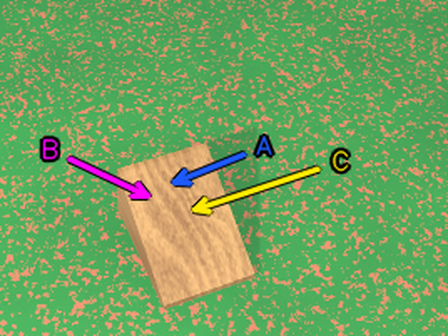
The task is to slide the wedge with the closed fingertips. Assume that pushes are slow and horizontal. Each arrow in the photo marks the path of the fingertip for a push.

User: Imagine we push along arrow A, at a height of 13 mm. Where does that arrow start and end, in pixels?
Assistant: From (243, 154) to (175, 182)

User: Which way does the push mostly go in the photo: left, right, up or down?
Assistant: left

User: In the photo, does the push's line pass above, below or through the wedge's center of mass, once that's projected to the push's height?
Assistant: Above it

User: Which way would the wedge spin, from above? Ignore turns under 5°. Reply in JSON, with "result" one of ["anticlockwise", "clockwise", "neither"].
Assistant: {"result": "anticlockwise"}
